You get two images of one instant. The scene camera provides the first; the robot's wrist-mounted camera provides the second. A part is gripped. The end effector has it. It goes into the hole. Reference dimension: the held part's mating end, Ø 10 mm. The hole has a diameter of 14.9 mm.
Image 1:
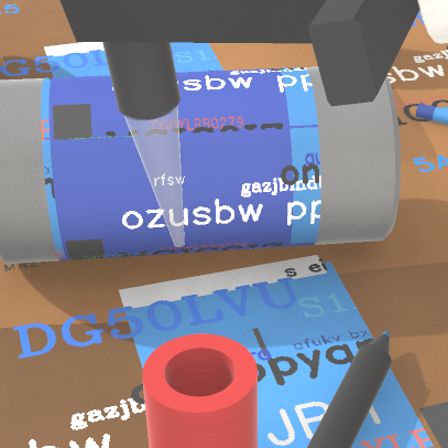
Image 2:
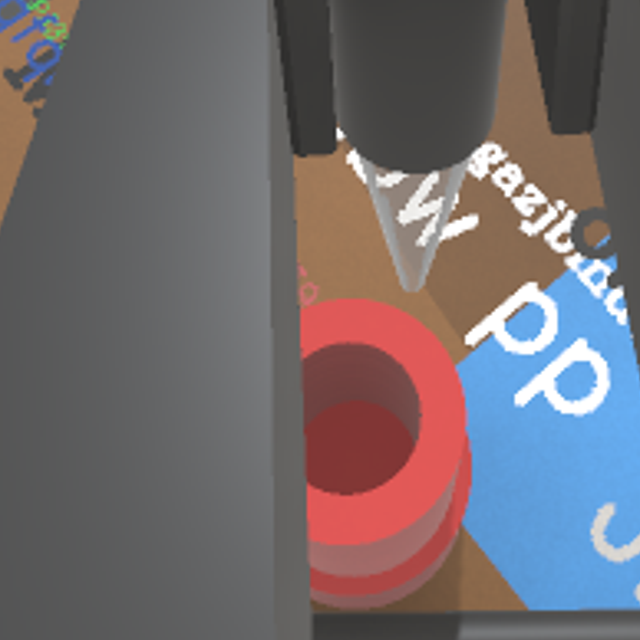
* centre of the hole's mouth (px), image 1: [200, 371]
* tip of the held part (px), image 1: [179, 244]
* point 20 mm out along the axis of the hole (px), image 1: [196, 297]
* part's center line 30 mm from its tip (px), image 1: [150, 106]
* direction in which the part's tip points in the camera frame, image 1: [0.11, 0.78, 0.61]
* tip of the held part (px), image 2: [412, 281]
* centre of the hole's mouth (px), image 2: [347, 416]
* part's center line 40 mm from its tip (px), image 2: [416, 29]
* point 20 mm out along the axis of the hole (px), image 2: [341, 372]
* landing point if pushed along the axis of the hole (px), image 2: [409, 352]
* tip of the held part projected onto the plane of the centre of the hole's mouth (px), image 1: [186, 345]

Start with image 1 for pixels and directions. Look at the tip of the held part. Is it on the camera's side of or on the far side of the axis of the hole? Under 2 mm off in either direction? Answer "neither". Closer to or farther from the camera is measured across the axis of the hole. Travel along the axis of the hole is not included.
far side

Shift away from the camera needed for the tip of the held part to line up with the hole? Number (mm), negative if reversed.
-8.5

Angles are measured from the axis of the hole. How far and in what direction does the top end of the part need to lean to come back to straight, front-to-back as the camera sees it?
3.7° toward the camera

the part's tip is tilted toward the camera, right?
yes

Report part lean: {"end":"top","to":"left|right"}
{"end":"top","to":"left"}

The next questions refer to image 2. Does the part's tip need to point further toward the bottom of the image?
No

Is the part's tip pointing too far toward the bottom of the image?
Yes
